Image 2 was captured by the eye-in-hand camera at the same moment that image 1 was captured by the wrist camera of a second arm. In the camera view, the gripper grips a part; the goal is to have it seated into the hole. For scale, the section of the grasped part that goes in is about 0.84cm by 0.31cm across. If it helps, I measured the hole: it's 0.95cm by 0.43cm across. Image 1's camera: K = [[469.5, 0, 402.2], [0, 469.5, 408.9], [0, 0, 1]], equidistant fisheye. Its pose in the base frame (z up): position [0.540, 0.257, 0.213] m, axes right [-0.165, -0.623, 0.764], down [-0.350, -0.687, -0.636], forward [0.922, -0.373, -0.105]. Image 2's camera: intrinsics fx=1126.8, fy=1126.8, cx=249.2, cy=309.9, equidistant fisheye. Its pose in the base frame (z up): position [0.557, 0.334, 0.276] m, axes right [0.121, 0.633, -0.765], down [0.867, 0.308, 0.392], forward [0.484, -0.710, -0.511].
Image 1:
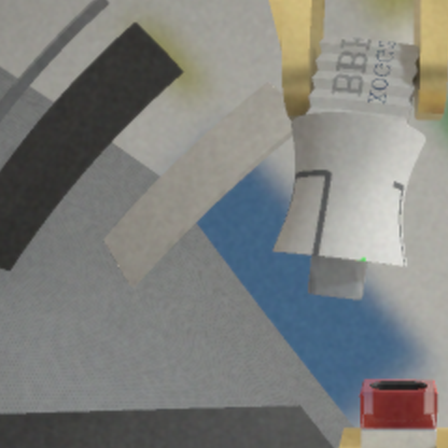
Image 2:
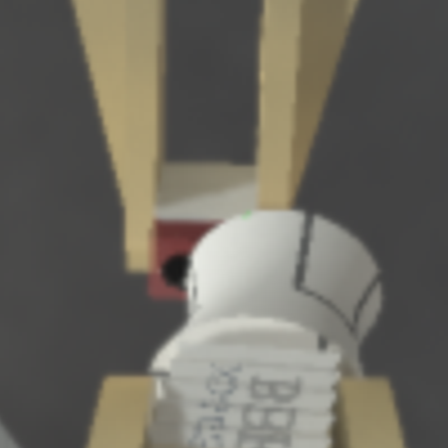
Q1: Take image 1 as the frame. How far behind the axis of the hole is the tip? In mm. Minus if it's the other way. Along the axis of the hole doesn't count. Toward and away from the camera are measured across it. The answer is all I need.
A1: -10.0
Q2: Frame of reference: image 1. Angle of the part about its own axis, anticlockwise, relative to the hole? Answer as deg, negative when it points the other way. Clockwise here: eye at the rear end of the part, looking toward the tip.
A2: +2
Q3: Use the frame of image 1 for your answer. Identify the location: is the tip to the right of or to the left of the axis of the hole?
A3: Left
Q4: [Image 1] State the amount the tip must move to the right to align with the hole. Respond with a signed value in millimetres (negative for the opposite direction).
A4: +10.3
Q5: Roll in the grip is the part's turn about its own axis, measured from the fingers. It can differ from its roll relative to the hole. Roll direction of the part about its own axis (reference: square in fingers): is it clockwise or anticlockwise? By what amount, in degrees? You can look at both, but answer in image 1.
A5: 0 deg
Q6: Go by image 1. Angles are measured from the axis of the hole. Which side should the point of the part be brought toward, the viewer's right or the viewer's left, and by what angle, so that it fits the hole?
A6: The viewer's right, 8°
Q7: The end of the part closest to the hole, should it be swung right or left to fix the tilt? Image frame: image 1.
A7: It should be swung right.
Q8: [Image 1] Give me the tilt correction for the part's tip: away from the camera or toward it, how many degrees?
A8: Away from the camera, 3°
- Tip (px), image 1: (334, 296)
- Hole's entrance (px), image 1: (398, 385)
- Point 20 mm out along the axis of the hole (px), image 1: (399, 273)
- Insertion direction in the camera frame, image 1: [-0.01, 0.94, 0.35]
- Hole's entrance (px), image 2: (203, 272)
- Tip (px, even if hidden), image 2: (289, 261)
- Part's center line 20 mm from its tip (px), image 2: (266, 368)
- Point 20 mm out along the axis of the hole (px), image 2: (196, 356)
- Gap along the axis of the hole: 17.5 mm
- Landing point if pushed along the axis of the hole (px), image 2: (284, 196)
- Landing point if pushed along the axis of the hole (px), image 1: (338, 405)
